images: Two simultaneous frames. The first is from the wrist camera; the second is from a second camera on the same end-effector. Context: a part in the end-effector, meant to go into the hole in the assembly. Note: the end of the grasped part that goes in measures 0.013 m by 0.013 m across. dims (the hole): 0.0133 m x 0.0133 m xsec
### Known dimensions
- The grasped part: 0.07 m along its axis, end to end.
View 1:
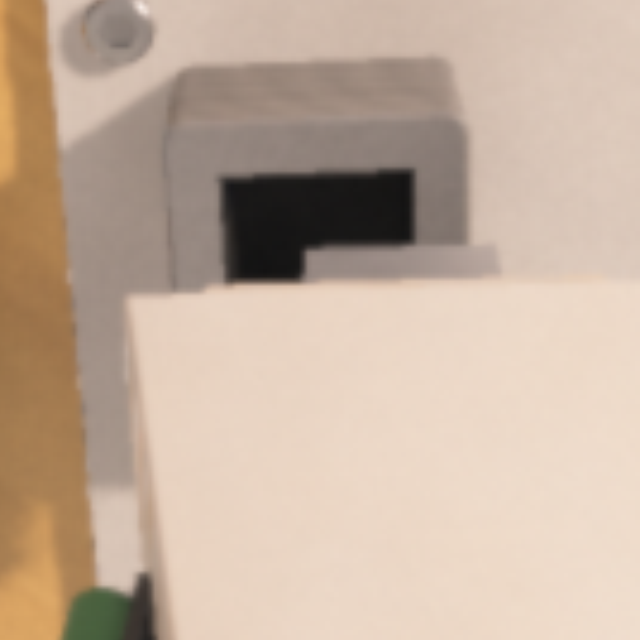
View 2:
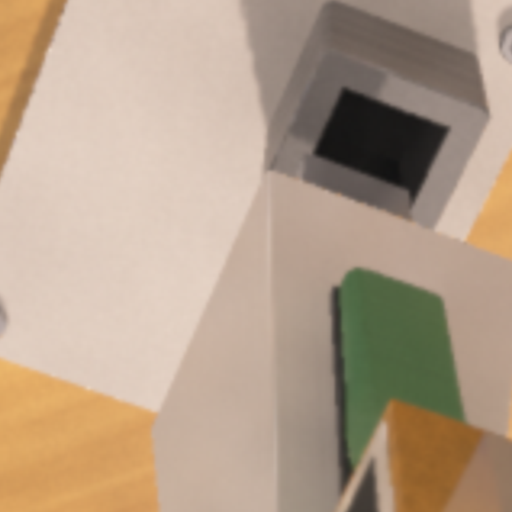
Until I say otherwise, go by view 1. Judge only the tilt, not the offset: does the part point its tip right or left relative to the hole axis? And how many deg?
1° right
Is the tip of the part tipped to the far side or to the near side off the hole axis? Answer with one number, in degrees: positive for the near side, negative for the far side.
0
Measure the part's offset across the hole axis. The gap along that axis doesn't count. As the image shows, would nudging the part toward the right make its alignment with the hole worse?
Yes
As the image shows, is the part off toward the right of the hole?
Yes
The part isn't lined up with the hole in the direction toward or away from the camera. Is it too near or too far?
Too far
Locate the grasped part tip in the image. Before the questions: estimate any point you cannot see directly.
x=402, y=331
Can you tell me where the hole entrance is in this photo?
x=320, y=265
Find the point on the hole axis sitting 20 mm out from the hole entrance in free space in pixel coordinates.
x=322, y=374
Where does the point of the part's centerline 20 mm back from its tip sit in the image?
x=408, y=456
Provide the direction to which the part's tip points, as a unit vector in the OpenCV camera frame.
[0.03, -0.43, 0.90]
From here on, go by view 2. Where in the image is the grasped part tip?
x=335, y=215
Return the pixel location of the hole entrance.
x=374, y=155
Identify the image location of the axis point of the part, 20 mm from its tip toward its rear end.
x=334, y=312
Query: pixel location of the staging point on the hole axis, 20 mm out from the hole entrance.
x=377, y=246
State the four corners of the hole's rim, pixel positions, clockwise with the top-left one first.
x=344, y=89, x=447, y=128, x=403, y=219, x=301, y=181
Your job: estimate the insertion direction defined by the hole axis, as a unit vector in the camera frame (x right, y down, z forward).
[0.02, -0.33, 0.94]
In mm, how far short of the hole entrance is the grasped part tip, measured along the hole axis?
6.7 mm
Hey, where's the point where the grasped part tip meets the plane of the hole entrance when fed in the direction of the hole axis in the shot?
x=335, y=186
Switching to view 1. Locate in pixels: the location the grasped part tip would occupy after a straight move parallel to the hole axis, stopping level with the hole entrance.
x=398, y=296
